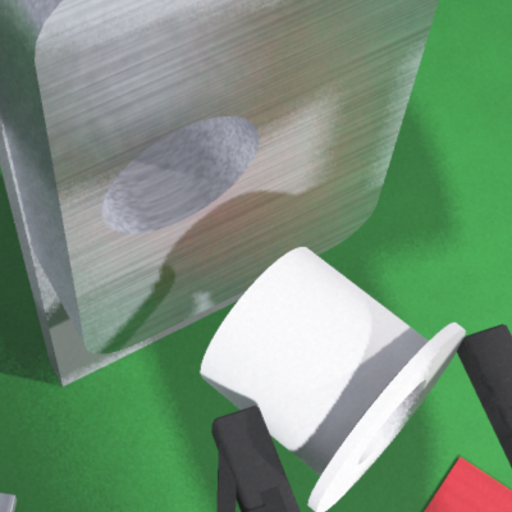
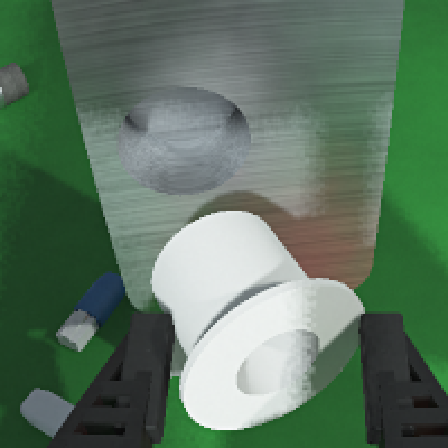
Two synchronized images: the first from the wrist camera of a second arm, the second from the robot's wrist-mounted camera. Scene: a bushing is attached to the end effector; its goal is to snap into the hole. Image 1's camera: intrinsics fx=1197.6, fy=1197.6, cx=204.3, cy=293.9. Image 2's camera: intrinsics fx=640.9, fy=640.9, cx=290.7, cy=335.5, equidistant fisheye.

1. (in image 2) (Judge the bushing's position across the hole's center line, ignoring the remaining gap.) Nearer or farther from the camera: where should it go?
nearer
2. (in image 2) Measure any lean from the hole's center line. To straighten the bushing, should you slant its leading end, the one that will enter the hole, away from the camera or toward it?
toward
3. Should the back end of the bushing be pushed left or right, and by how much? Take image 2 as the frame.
Left, 19°
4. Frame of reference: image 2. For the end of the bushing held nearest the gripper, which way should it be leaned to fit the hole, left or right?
left
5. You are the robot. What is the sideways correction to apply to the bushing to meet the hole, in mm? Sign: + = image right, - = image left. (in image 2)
-4.4 mm
